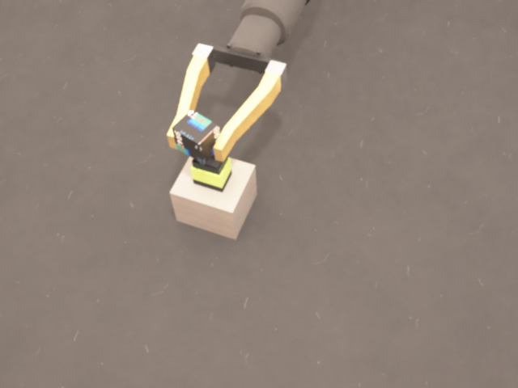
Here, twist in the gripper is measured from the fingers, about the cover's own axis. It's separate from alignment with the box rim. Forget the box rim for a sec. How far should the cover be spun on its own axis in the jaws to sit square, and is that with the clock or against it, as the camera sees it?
17 degrees against the clock
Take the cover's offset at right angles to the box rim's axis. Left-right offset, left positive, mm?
8 mm
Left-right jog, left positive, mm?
-8 mm
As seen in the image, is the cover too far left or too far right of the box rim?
Too far left
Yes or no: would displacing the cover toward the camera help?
Yes
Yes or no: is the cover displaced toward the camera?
No
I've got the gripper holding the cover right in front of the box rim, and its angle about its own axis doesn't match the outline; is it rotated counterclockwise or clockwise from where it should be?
It's rotated 17° clockwise from where it should be.
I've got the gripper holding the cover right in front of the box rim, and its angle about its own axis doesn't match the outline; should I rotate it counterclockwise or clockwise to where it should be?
Rotate it 17° counterclockwise.
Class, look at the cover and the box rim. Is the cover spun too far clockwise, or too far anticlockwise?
clockwise
